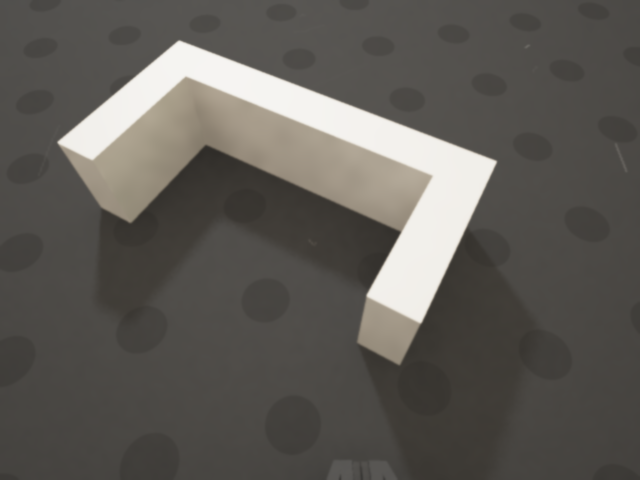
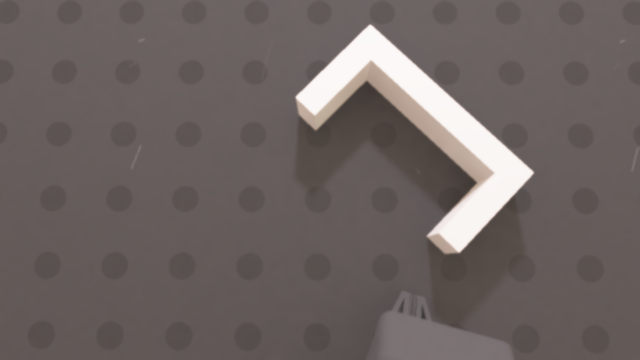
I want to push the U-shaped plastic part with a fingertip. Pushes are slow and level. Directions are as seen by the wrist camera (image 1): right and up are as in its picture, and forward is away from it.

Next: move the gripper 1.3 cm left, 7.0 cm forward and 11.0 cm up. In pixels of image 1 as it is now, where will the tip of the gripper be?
[311, 104]

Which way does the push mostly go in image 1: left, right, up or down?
up

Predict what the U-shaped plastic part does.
It slides, and turns counterclockwise by about 30° (seen from above).
